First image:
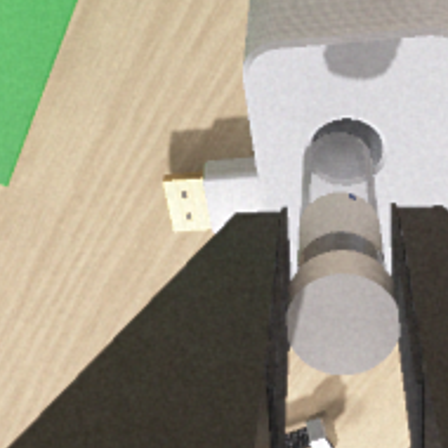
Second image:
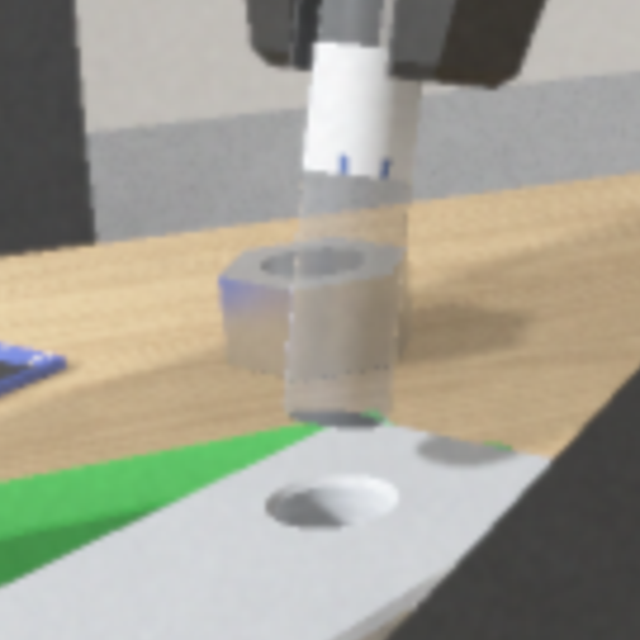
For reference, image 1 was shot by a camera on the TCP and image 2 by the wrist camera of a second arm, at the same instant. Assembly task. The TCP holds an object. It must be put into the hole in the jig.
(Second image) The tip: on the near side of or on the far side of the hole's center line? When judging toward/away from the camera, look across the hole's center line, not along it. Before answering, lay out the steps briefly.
The second image: tip at (336, 418), hole at (331, 501)
The first image: tip at (337, 162), hole at (346, 152)
Let g be the gap along the axis, d the offset away from the second image's camera, and s the offset to the right in the second image
s ≈ 1.3 mm
In the second image it looks 8.3 mm out along the axis: 0.92 g + 0.39 d = 8.3
In the first image it looks 1.6 mm out along the axis: 0.57 g - 0.58 d - 0.58 s = 1.6
Solving: g = 7.6 mm, d = 3.4 mm
Answer: Far side

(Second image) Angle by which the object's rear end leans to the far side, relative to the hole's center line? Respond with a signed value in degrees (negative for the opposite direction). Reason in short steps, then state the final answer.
If it were straight, the object would be seen about 70° from end-on
It's seen about 80° from end-on
Its rear end leans 80 - 70 = 10° to the far side, so its tip points to the near side
Answer: +10

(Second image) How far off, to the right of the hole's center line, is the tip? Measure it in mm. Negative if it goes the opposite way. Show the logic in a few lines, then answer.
Tip at (336, 418), hole at (331, 501)
Gap along the axis ≈ 7.6 mm
Pushed straight in, it lands at (342, 487)
Its miss has a component of 12.4 px right
Scale that way ≈ 9.7 px/mm
Offset = 12.4 / 9.7 = 1.3 mm
Answer: +1.3
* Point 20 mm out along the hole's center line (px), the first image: (349, 228)
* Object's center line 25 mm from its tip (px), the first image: (339, 229)
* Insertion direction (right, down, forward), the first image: [0.01, -0.57, 0.82]
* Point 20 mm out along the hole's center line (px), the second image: (313, 312)
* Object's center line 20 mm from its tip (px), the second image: (352, 223)
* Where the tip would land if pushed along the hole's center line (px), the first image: (336, 135)
